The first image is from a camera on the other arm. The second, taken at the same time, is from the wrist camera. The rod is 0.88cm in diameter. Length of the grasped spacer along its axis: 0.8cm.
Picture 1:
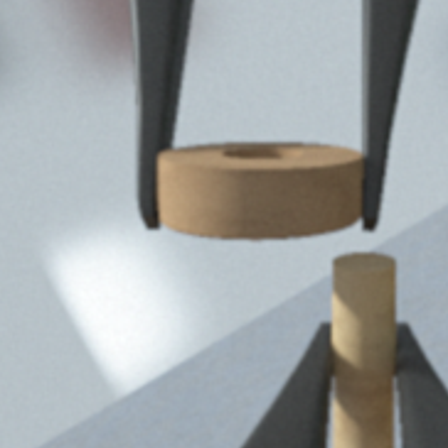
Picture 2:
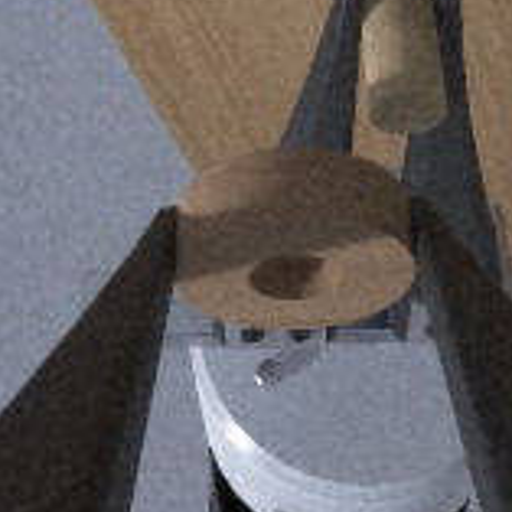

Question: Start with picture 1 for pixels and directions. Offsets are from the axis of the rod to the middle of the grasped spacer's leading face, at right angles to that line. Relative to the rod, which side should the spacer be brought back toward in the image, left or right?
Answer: Right
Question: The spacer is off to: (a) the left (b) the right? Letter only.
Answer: a
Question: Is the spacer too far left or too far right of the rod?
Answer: left
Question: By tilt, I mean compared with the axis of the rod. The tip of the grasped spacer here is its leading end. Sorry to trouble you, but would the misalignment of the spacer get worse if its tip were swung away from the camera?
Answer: No
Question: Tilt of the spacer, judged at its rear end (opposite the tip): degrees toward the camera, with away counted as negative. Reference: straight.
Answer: -2°
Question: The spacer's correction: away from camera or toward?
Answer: Away from the camera.
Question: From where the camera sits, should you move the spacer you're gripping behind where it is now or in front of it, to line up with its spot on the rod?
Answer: Behind
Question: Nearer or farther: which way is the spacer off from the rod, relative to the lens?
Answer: Nearer
